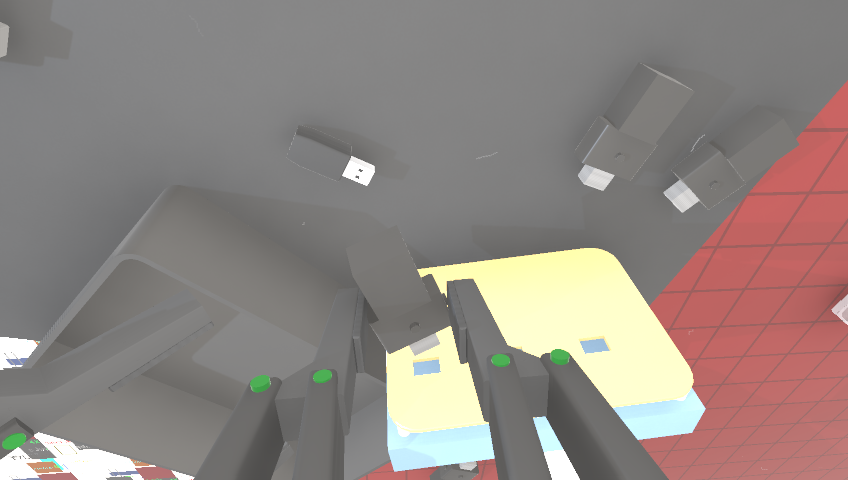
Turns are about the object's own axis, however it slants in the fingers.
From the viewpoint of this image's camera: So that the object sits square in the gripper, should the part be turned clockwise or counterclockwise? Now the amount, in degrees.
12° clockwise

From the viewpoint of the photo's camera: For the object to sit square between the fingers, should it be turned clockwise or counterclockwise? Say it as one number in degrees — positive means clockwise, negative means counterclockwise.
12

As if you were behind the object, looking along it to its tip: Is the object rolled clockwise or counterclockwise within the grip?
counterclockwise

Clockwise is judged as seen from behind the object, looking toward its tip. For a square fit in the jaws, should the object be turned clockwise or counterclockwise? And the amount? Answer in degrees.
12° clockwise
